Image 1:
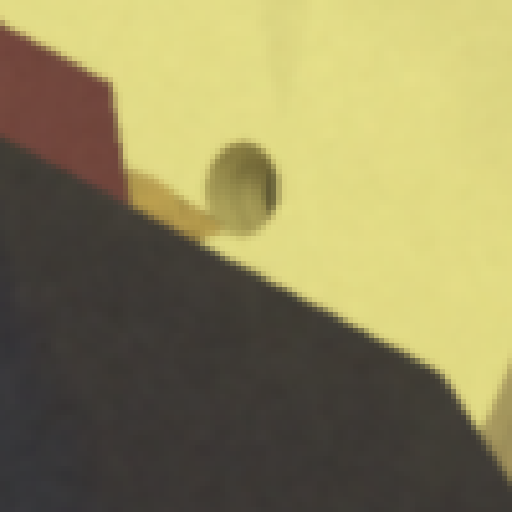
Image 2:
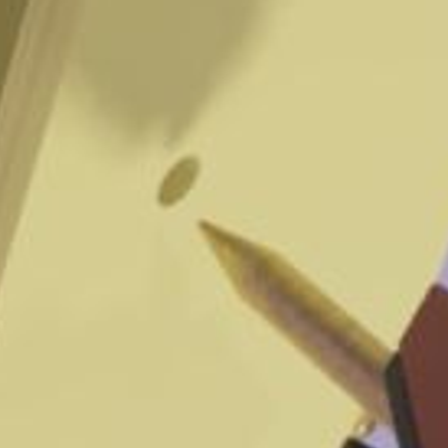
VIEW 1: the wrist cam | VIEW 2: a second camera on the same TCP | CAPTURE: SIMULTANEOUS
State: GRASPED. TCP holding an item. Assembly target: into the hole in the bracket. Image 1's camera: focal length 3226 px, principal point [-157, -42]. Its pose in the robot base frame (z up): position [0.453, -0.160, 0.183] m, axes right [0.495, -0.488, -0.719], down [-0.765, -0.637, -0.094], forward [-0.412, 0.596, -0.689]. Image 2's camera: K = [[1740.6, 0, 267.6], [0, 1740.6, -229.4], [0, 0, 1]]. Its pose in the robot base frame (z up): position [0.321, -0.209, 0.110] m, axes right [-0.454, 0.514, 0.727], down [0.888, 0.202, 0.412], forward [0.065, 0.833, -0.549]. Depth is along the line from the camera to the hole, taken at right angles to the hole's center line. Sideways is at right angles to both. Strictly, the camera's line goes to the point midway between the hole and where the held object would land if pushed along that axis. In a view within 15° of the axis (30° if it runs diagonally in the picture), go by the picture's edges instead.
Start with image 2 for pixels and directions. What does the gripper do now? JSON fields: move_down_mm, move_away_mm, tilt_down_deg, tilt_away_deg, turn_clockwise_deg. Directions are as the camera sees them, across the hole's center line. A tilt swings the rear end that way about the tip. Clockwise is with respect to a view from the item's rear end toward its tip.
{"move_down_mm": -1.9, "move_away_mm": 4.0, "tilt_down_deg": -3, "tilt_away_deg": -2, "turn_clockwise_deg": 0}
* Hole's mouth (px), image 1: [241, 189]
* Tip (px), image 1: [217, 228]
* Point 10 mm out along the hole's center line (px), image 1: [135, 181]
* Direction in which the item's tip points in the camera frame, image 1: [0.70, 0.15, 0.70]
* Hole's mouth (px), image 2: [179, 181]
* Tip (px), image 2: [199, 222]
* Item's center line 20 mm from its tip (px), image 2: [355, 360]
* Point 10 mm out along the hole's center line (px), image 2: [252, 237]
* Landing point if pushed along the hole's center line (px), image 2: [151, 185]
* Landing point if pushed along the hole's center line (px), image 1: [286, 232]
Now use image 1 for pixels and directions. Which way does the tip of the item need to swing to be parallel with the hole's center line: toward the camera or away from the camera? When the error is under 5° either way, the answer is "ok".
ok
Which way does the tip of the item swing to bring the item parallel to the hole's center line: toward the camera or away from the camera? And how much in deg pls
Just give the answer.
Toward, 2°
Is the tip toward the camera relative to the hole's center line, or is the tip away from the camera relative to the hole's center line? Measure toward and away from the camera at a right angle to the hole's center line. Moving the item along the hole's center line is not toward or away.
Toward
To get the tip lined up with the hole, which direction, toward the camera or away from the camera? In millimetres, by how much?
Away, 3.7 mm
